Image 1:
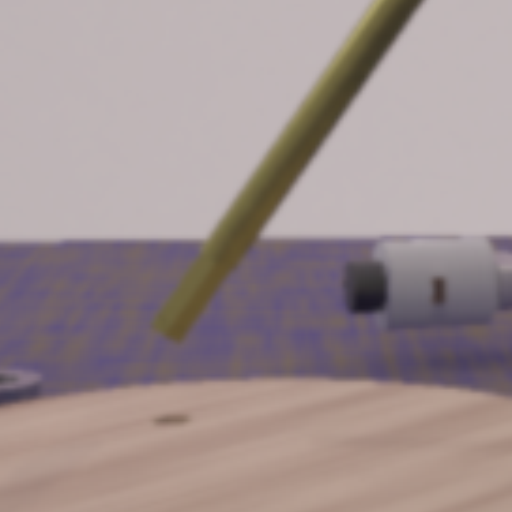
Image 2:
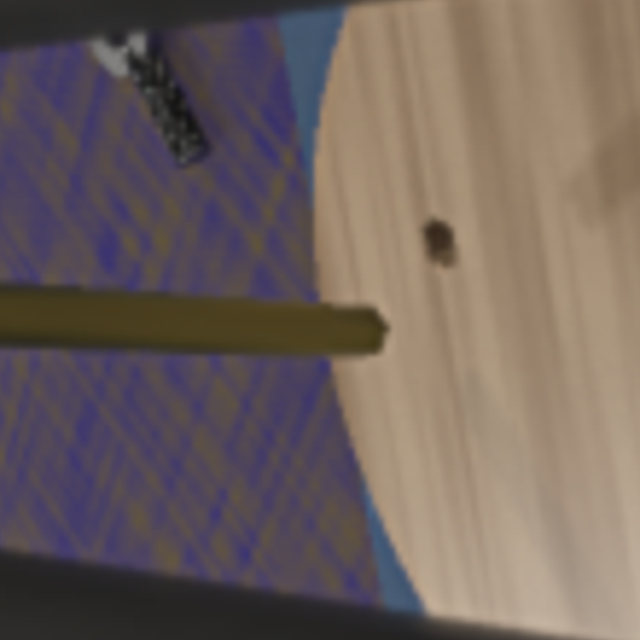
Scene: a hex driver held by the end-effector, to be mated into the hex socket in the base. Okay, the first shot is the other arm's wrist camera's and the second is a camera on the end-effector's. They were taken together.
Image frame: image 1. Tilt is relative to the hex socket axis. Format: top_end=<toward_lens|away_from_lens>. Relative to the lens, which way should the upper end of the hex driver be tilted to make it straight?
top_end=away_from_lens

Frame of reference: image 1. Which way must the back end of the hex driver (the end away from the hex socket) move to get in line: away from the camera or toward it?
Away from the camera

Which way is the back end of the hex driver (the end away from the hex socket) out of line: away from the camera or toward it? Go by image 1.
Toward it

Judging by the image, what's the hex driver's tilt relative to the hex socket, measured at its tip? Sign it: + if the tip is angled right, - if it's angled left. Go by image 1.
-33°

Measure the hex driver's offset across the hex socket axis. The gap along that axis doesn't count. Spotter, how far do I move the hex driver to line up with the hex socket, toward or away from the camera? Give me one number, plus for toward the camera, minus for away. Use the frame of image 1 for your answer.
-5.7 mm

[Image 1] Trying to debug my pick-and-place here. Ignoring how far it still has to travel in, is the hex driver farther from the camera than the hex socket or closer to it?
Closer
